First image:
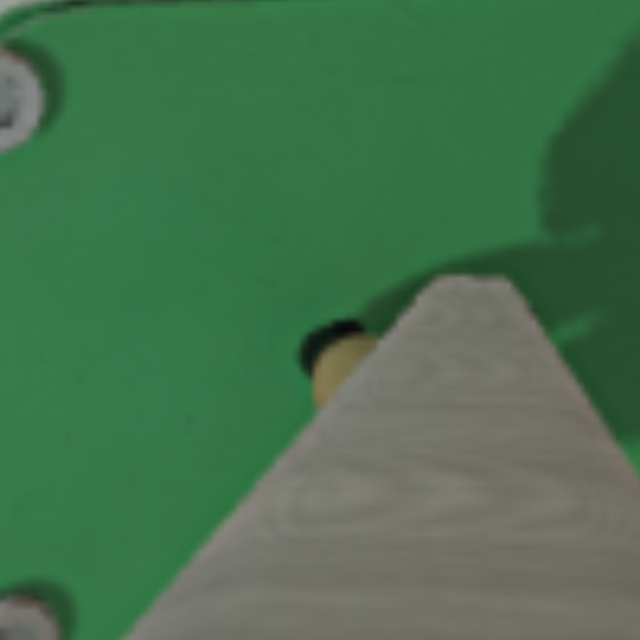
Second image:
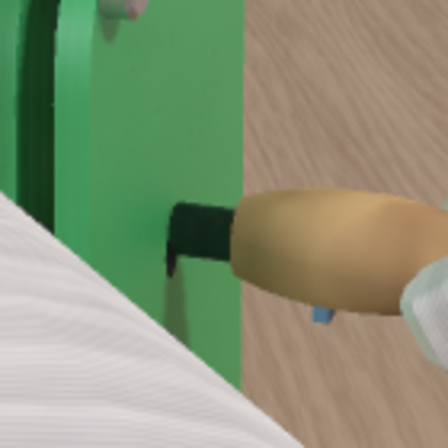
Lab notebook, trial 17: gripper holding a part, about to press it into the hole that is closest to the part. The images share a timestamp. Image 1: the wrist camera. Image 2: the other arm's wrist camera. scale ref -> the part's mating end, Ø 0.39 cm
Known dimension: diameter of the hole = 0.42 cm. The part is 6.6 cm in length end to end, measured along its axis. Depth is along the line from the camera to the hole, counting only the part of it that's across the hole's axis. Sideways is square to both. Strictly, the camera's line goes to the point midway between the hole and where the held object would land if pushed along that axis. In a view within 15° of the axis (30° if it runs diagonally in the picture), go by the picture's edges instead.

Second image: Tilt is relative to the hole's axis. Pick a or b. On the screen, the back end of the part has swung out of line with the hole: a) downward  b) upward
a
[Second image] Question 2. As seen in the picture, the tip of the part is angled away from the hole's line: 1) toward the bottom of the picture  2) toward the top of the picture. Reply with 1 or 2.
2
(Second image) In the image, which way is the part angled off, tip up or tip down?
Tip up
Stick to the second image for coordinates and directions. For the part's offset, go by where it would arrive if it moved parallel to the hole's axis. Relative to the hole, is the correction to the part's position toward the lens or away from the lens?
Away from the lens
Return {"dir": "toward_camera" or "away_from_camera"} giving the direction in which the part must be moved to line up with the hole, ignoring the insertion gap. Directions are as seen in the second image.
{"dir": "away_from_camera"}
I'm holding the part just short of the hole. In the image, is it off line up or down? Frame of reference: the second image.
up
